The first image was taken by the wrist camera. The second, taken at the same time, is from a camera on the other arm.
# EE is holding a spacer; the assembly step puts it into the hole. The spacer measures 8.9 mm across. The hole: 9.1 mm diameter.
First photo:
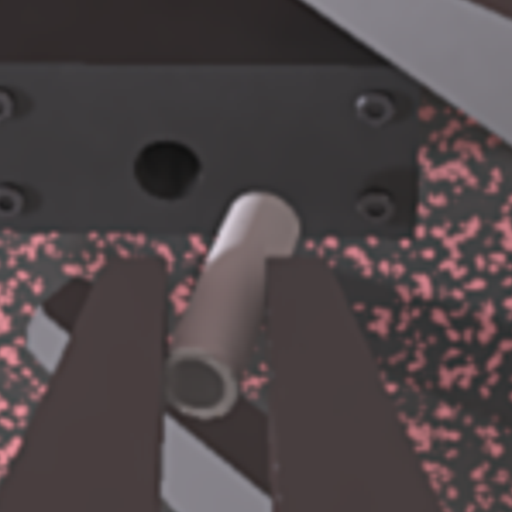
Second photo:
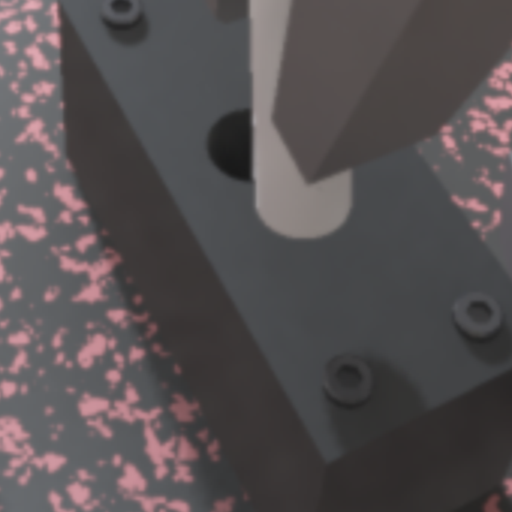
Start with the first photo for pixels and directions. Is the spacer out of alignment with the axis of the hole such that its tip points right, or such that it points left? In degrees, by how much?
9° right
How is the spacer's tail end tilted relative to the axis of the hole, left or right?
left
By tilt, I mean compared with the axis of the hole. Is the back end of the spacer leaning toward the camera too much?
No
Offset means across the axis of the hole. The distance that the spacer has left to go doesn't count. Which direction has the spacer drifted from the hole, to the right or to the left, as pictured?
It has drifted to the right.
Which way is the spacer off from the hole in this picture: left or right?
right
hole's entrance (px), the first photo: [167, 170]
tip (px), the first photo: [264, 224]
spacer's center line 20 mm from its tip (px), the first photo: [223, 319]
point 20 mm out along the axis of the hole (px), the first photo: [147, 257]
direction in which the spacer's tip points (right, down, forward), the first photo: [0.26, -0.38, 0.89]
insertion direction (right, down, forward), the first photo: [0.09, -0.39, 0.92]
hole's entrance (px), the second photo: [250, 144]
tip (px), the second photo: [303, 201]
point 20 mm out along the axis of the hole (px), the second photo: [261, 22]
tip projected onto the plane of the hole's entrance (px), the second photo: [295, 253]
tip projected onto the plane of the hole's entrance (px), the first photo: [268, 185]
